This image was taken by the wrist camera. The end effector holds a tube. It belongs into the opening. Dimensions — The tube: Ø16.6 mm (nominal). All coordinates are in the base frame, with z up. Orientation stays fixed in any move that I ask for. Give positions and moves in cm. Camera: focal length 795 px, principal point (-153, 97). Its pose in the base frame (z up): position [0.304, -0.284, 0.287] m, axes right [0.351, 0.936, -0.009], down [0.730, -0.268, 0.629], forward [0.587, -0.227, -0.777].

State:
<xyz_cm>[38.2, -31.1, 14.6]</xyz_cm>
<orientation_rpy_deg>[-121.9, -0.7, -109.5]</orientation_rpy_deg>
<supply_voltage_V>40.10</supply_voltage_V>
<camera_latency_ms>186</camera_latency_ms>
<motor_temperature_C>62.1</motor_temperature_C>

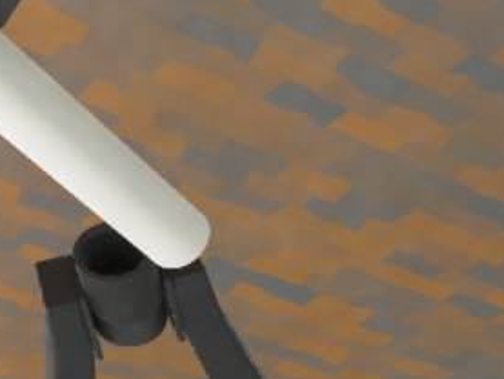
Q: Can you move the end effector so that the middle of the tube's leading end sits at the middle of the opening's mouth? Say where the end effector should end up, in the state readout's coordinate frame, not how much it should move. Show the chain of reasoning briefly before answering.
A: Now at [38.2, -31.1, 14.6]
Move by [1.7, -1.6, -1.4]
x: 38.2 + 1.7 = 39.9
y: -31.1 - 1.6 = -32.7
z: 14.6 - 1.4 = 13.2
=> [39.9, -32.7, 13.2]
